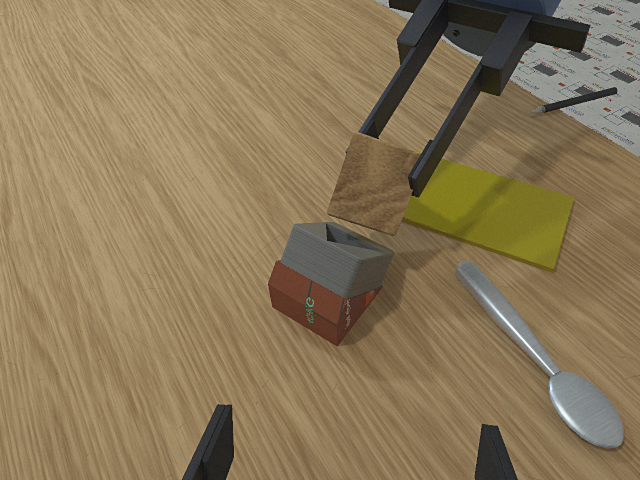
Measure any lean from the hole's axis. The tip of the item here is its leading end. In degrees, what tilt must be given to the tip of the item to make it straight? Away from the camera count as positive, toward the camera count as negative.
+3°
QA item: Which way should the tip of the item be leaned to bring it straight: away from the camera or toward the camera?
The tip should be leaned 3° away from the camera.
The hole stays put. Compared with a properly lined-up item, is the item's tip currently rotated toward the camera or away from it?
The tip is rotated 3° toward the camera.
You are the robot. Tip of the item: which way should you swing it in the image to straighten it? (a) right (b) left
b
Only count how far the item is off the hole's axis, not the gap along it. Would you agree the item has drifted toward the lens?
No
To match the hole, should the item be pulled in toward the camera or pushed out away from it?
Pulled in
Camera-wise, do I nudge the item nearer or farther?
nearer
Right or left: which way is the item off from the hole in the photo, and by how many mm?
Right, 3.1 mm
